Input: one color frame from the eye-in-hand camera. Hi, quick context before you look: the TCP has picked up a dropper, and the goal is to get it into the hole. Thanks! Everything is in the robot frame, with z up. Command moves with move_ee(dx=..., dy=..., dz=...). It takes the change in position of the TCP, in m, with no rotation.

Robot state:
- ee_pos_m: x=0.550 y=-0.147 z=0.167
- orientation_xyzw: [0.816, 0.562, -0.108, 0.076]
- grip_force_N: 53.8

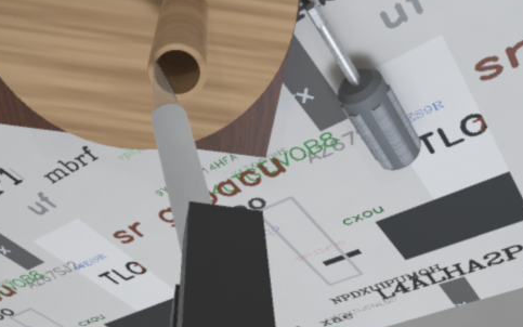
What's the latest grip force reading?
53.8 N
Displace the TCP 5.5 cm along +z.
move_ee(dx=0.000, dy=0.000, dz=0.055)
